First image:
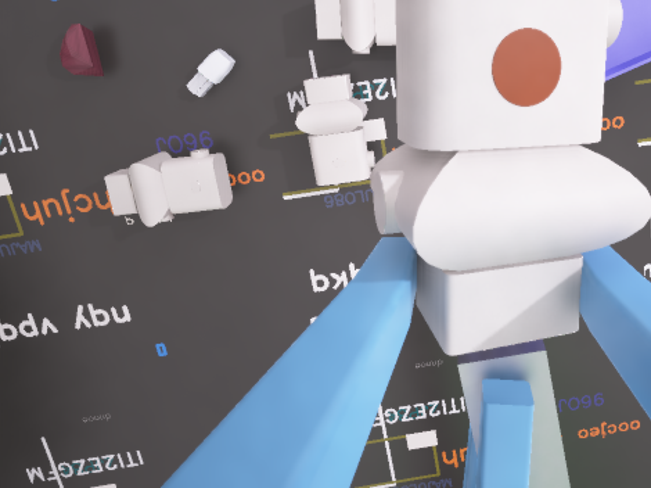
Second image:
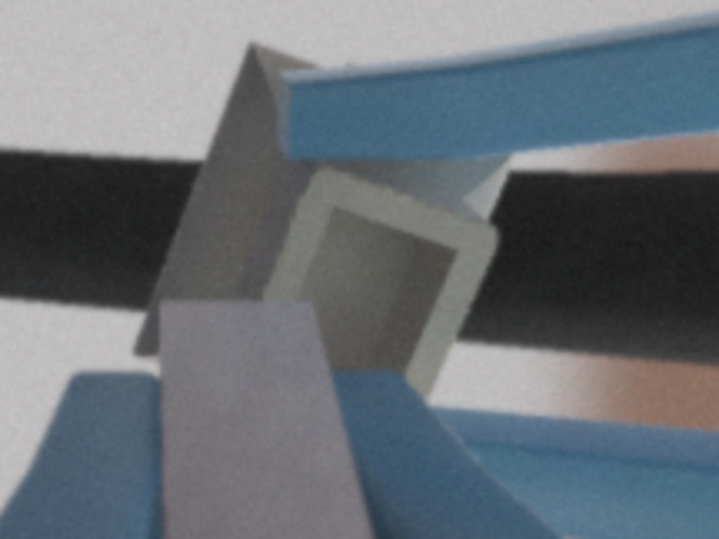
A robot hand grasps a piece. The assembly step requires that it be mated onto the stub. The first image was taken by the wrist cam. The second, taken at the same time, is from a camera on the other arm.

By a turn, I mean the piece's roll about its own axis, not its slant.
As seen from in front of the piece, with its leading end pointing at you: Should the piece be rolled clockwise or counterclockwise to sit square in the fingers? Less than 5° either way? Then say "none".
Counterclockwise
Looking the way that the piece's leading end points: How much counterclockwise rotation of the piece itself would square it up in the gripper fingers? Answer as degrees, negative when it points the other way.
-20
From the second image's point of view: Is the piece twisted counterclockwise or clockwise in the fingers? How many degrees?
20° clockwise
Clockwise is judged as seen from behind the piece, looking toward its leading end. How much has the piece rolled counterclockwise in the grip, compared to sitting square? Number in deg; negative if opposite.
20
